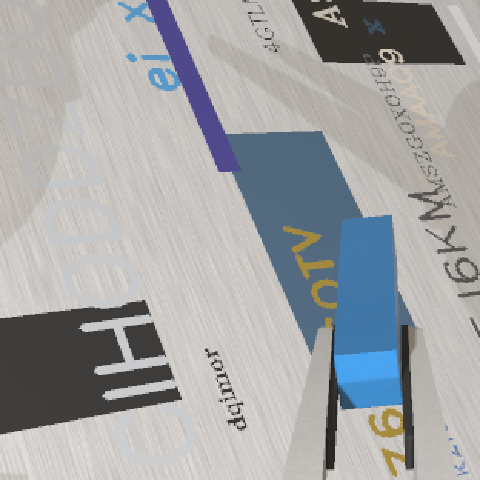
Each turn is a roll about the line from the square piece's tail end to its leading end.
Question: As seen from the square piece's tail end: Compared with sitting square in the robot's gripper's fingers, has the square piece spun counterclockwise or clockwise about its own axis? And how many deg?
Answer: 6° counterclockwise
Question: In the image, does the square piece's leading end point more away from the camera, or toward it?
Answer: Away
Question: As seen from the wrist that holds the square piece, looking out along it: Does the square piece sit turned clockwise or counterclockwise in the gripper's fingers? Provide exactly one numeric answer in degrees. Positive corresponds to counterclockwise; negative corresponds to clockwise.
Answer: 6
